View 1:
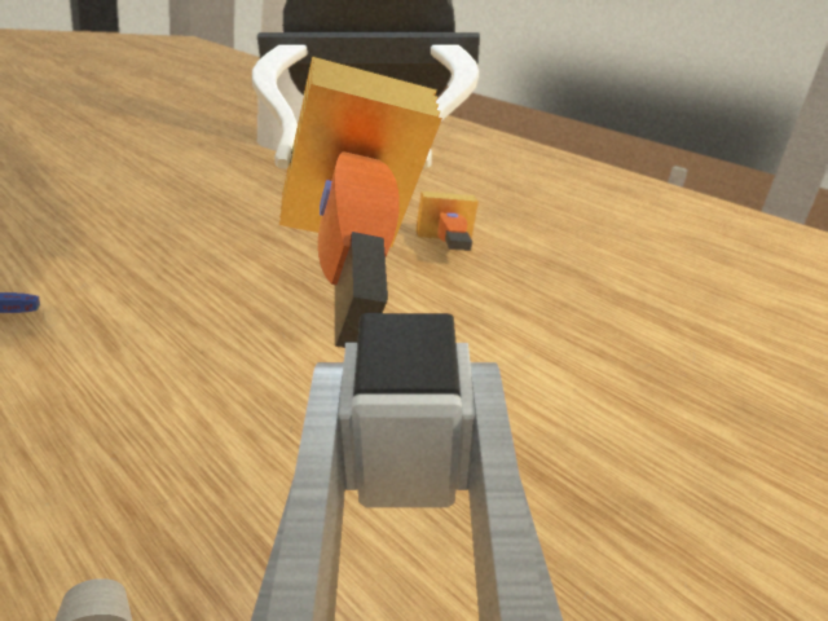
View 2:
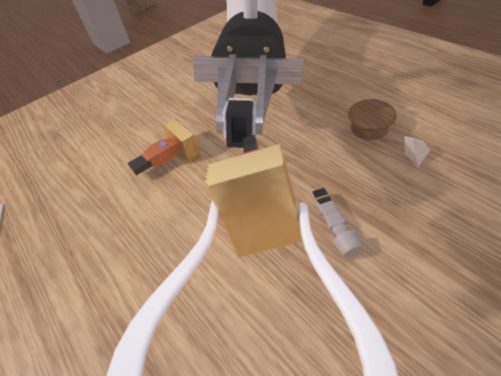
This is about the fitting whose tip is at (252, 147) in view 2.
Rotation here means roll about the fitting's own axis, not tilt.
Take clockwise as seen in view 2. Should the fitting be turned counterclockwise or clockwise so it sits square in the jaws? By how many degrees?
Clockwise, 18°

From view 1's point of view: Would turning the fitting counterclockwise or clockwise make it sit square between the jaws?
Counterclockwise

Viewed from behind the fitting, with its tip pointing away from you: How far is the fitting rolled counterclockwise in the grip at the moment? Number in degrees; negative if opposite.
18
